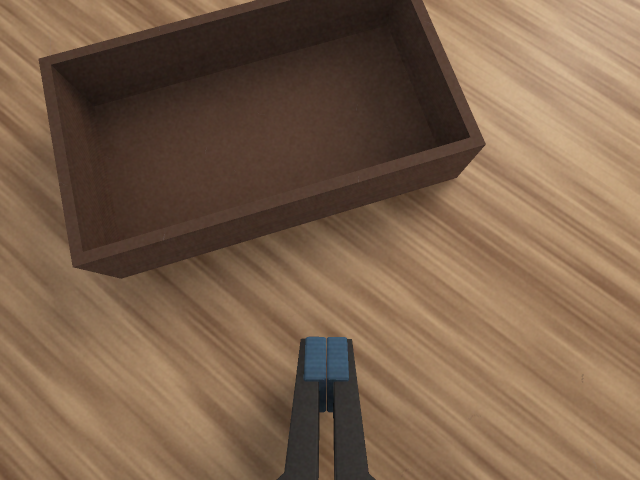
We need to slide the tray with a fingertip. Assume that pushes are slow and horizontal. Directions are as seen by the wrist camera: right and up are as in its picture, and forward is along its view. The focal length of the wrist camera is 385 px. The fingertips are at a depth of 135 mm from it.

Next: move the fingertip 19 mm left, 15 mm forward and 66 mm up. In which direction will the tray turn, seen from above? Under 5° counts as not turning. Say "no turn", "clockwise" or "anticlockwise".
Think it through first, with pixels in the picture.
The push goes from (326, 354) to (277, 172).
In the picture, it goes mostly up.
The center of mass is at (262, 128).
The push's line passes through the center of mass.
Pushing up, through the center of mass, slides it with almost no turn.
Answer: no turn
